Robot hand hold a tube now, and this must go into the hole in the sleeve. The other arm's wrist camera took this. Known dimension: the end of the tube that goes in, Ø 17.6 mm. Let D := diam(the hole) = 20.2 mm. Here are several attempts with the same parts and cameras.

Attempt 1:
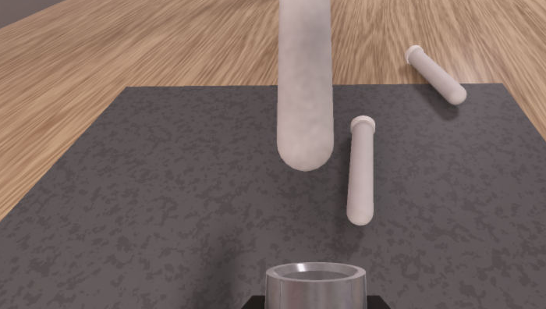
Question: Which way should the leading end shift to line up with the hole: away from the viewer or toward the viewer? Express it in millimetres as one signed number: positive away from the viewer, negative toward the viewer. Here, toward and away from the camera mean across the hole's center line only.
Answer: 0.5
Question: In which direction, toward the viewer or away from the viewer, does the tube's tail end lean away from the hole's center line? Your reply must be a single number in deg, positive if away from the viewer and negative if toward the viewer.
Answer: 0
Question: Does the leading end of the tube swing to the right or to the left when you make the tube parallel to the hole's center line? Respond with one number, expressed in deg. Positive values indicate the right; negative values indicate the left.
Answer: -1
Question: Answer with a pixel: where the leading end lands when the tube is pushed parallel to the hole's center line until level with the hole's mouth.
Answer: (304, 270)
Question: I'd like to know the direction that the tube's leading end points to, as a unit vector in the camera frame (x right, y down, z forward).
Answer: [0.01, 0.98, -0.19]

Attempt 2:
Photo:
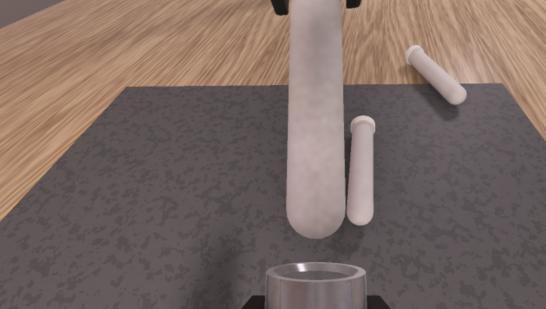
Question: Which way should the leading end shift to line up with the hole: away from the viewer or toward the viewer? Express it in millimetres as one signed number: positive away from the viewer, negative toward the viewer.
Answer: 0.0
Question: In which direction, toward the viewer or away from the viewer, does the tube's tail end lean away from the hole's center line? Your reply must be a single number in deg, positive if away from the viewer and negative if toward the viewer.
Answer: 0
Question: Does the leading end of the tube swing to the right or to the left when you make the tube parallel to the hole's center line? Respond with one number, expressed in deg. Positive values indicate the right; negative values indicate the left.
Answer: 0
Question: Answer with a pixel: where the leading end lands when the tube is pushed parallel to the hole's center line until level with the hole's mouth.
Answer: (315, 270)
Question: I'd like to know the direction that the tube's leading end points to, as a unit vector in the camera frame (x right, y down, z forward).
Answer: [0.00, 0.98, -0.19]

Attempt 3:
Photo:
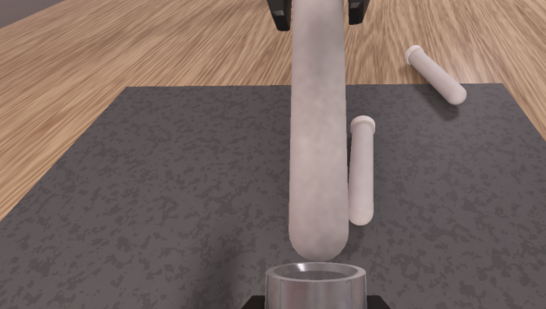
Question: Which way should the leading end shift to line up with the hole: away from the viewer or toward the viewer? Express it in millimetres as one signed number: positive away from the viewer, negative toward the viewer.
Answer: -0.2
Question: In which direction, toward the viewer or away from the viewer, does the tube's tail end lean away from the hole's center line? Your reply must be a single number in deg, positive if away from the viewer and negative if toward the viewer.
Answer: 0
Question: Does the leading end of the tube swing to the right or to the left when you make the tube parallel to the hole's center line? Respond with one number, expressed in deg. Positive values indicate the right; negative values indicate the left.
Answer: 0
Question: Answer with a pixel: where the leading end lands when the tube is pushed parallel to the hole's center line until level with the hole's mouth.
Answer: (318, 270)
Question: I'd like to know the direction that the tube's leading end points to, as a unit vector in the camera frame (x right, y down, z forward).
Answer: [0.00, 0.98, -0.19]

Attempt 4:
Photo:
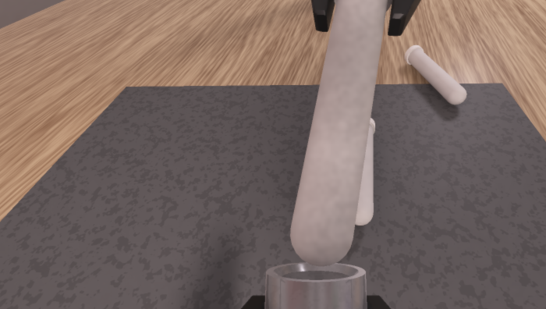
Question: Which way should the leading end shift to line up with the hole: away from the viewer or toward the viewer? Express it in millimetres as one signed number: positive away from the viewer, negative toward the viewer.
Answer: 4.0
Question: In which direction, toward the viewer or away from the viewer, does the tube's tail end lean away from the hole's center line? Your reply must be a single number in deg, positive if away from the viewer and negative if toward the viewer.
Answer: 3
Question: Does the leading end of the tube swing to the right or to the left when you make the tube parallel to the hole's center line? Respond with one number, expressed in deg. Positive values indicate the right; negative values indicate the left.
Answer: 11
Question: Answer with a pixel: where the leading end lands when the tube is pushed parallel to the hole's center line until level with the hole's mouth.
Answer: (315, 273)
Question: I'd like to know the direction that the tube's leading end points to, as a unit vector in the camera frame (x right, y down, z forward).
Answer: [-0.18, 0.95, -0.24]

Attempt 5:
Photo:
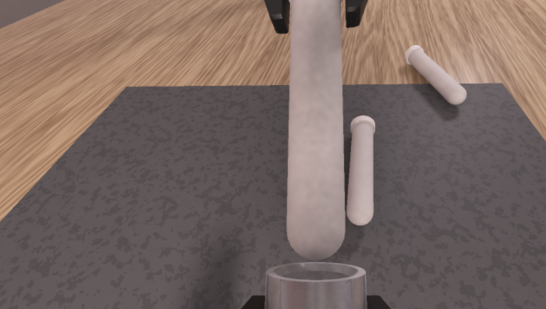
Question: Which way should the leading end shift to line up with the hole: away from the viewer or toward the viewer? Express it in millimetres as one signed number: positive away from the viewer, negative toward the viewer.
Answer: -2.0
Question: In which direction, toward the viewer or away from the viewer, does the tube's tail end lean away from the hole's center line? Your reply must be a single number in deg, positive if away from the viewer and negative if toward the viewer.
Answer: 0
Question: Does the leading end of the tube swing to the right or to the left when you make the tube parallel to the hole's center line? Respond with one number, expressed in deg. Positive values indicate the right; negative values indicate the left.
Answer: 0
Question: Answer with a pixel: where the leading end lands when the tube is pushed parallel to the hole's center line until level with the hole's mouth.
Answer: (315, 268)
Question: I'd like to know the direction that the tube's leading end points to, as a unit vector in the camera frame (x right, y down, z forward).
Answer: [0.00, 0.98, -0.19]
